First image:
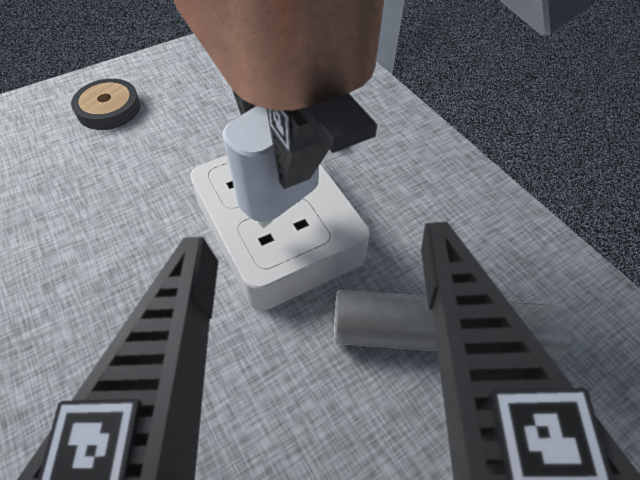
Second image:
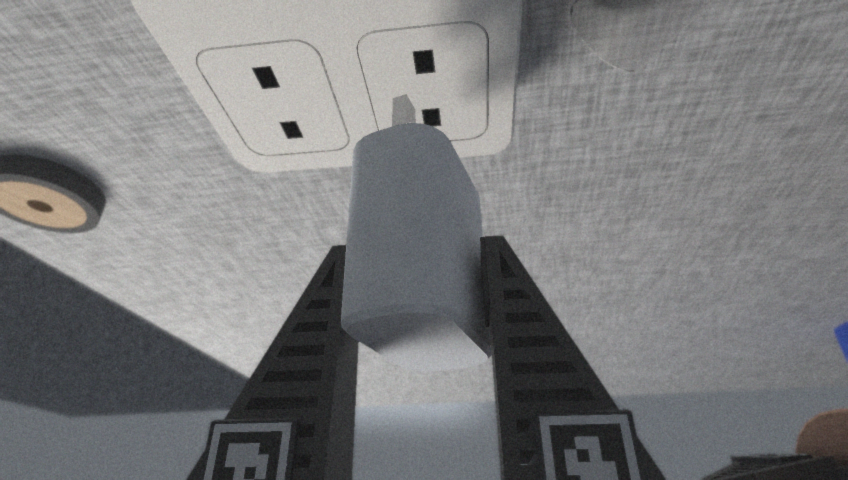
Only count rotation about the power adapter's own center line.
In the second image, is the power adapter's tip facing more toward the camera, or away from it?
Away
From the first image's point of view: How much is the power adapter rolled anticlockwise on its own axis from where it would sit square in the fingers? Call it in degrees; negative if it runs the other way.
16
